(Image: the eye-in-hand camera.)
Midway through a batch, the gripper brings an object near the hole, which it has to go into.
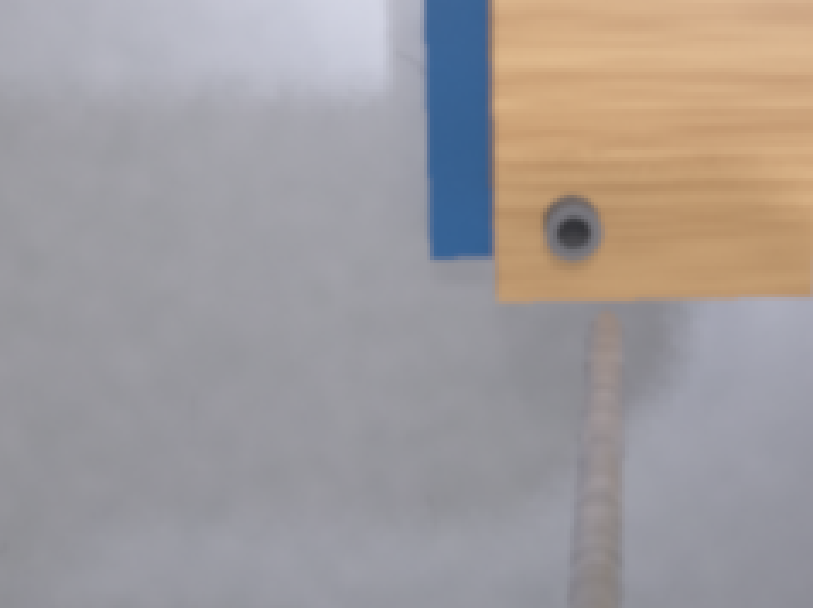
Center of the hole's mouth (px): (573, 233)
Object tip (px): (606, 311)
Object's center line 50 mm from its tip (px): (594, 603)
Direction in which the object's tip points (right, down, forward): [0.10, -0.35, 0.93]
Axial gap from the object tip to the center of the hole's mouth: 27.7 mm
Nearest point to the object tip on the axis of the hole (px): (594, 325)
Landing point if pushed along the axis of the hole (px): (584, 221)
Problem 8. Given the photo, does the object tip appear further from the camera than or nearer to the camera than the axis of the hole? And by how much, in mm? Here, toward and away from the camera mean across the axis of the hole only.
Nearer, 1.0 mm
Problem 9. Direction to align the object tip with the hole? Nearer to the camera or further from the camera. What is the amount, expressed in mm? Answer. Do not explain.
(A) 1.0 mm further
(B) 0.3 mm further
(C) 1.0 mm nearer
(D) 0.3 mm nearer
A
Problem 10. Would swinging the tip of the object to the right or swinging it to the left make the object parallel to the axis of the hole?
Left
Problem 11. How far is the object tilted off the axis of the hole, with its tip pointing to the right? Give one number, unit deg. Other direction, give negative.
6
